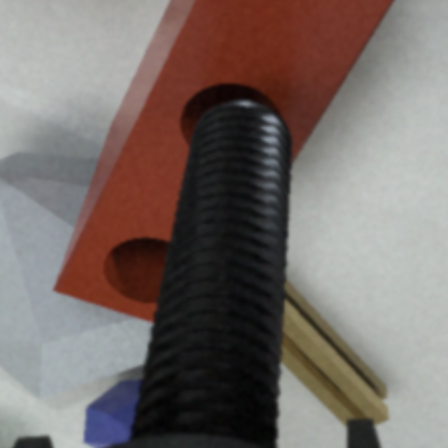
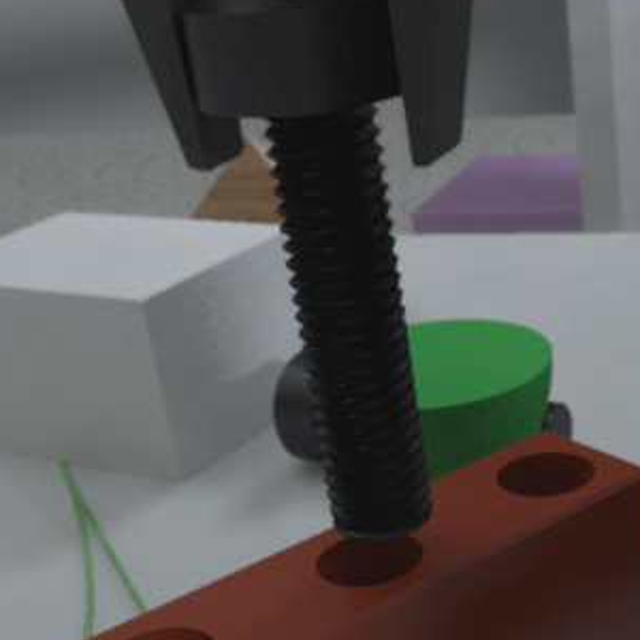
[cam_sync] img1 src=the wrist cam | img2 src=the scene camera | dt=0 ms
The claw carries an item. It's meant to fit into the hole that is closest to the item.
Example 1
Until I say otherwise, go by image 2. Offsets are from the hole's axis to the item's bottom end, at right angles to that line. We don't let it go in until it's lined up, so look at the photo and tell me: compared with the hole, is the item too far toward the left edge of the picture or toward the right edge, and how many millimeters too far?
Toward the right edge, 3.8 mm
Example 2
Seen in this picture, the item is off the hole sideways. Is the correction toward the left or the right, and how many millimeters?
Toward the left, 3.8 mm
